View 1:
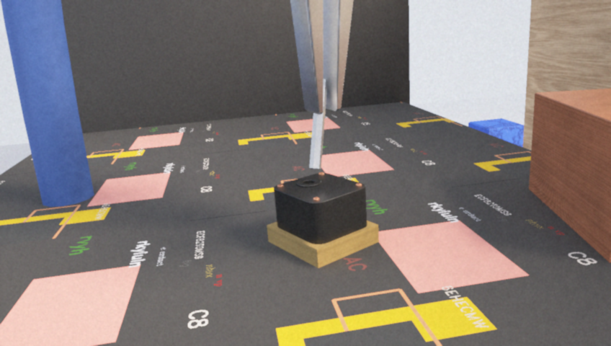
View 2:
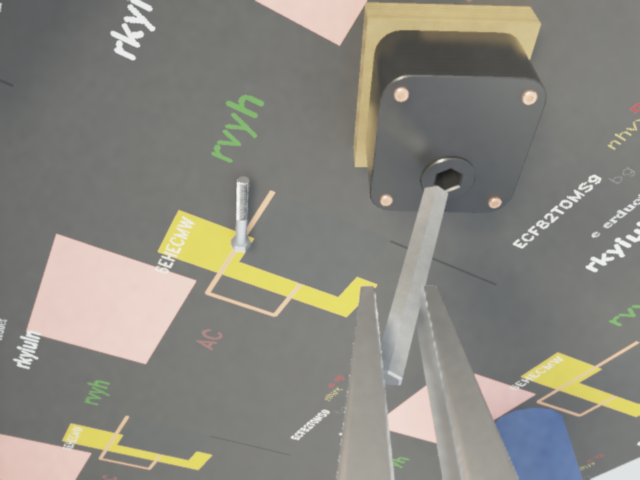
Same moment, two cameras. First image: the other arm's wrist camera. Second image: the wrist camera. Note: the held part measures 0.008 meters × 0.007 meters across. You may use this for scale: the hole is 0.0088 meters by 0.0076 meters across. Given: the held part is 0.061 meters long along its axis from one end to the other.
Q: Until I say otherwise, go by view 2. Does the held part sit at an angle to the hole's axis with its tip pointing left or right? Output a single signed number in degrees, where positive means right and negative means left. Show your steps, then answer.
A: Tip at (435, 193)
50 mm back along its center line: (397, 339)
If it were straight, that would be at (465, 331)
The difference has a component of 69.8 px left
At about 4.14 px/mm, that's 69.8 / 4.14 = 16.9 mm
Its back end leans asin(16.9 / 50) = 20° that way, so its tip points right
Final answer: 20

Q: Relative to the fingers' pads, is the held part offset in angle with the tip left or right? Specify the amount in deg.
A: Right, 18 degrees

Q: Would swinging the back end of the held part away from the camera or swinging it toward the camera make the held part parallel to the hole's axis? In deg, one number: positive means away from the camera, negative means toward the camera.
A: -3

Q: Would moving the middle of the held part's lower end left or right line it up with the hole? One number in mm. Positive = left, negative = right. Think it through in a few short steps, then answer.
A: Tip at (435, 193), hole at (448, 180)
Gap along the axis ≈ 7.8 mm
Pushed straight in, it lands at (432, 177)
Its miss has a component of 14.7 px left
Scale that way ≈ 3.3 px/mm
Offset = 14.7 / 3.3 = 4.5 mm
Final answer: -4.5

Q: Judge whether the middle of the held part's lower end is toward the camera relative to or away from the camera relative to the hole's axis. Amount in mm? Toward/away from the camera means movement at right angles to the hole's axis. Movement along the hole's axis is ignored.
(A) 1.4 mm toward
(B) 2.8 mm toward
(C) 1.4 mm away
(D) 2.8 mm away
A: B

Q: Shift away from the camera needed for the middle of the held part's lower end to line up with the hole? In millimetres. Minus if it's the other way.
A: 2.8

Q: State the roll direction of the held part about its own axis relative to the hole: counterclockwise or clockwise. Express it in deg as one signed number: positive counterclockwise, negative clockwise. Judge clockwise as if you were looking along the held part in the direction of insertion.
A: 1
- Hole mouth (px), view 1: (308, 181)
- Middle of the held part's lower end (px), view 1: (315, 169)
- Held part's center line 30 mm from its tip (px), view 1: (318, 124)
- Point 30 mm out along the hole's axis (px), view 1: (305, 138)
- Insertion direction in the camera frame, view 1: [0.07, 0.96, 0.29]
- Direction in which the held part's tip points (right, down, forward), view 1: [-0.07, 1.00, -0.03]
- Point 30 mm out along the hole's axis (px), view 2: (465, 250)
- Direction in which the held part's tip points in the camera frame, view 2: [0.31, -0.78, 0.55]
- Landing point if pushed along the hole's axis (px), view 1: (315, 180)

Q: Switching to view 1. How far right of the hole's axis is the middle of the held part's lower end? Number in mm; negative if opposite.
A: 4.8

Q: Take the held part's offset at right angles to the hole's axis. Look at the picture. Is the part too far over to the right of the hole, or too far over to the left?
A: right
